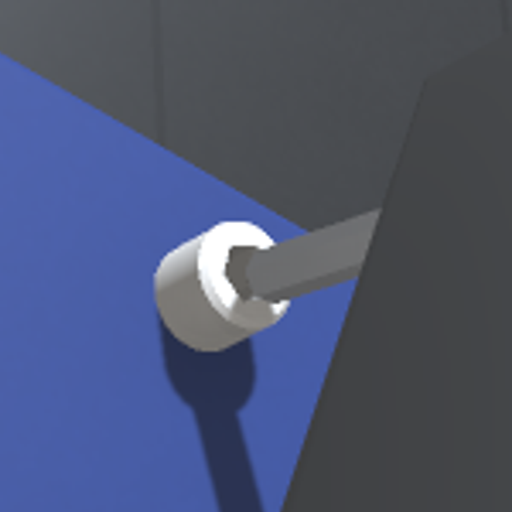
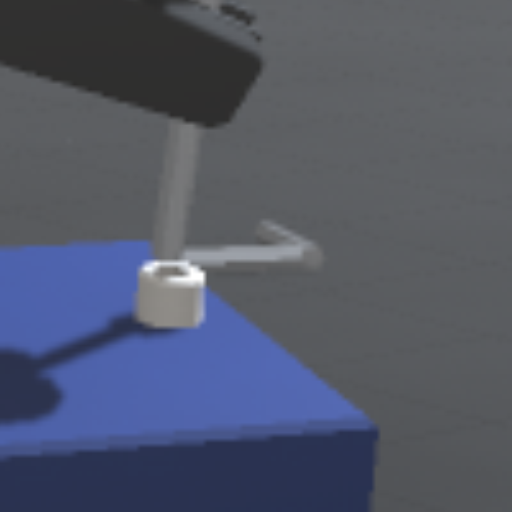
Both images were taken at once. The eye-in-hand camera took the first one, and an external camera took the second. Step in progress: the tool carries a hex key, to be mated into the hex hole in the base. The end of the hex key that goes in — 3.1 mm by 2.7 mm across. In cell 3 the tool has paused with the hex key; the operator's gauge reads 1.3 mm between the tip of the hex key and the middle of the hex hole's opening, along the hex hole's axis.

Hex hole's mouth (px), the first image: (249, 273)
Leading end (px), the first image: (262, 278)
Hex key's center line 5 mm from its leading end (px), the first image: (327, 257)
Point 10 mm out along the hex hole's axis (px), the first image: (359, 215)
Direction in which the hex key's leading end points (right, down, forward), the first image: [-0.75, 0.28, 0.60]
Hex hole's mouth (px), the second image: (171, 270)
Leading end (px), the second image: (166, 258)
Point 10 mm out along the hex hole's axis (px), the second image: (179, 169)
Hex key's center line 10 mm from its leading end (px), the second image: (180, 163)
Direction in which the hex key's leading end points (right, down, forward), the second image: [-0.16, 0.84, 0.51]
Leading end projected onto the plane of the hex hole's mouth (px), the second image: (165, 271)
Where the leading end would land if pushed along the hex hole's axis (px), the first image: (249, 285)
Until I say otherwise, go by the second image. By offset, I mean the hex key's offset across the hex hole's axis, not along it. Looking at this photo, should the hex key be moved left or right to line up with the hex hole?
It should be moved right.
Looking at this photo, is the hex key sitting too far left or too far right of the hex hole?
It's sitting too far left.
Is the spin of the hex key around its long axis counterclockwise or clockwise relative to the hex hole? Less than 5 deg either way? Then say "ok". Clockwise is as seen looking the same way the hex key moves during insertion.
Clockwise
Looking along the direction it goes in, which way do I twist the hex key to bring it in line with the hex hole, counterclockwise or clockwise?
Twist it 14.3° counterclockwise.
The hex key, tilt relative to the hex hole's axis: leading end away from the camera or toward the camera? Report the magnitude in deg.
Away, 8.2 deg
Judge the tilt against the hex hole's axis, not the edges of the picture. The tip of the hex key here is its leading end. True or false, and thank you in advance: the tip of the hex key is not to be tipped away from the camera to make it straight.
True
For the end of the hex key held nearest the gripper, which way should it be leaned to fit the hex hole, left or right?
left
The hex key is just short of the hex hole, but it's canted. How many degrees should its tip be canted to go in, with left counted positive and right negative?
-3.9°
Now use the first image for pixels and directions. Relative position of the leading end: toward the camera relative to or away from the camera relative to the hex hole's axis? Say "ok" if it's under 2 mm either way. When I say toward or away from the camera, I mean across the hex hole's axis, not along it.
ok
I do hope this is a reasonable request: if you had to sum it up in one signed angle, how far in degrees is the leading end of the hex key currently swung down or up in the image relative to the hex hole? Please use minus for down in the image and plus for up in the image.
+6.7°
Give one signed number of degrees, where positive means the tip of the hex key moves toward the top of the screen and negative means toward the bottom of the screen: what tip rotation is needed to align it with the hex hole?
-6.7
